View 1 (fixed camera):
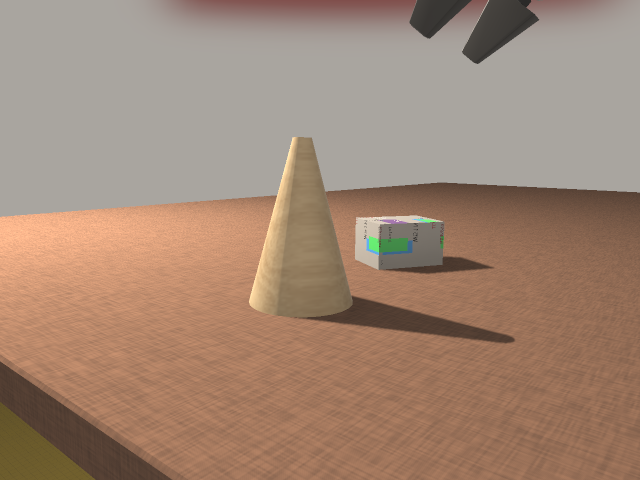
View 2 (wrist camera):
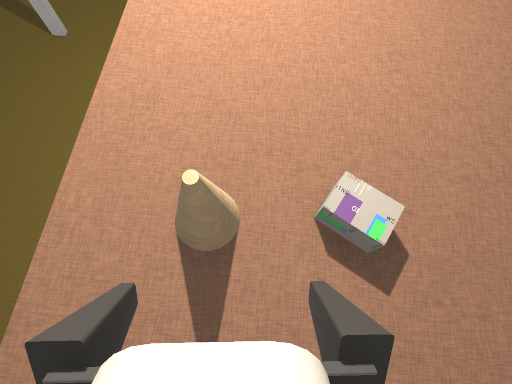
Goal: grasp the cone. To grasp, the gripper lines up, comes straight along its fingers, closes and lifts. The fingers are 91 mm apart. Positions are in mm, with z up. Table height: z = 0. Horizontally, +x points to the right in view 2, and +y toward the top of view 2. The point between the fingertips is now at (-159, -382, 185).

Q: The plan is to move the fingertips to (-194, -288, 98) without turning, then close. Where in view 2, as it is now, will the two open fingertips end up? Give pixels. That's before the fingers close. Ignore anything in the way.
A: (145, 188) and (245, 188)

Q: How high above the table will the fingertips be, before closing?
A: 98 mm

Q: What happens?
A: It's held firmly, and lifts cleanly.

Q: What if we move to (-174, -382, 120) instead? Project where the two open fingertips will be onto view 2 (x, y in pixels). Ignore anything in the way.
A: (146, 296) and (270, 295)

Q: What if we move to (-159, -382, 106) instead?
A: (171, 297) and (287, 295)

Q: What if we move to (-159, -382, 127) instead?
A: (164, 296) and (292, 294)
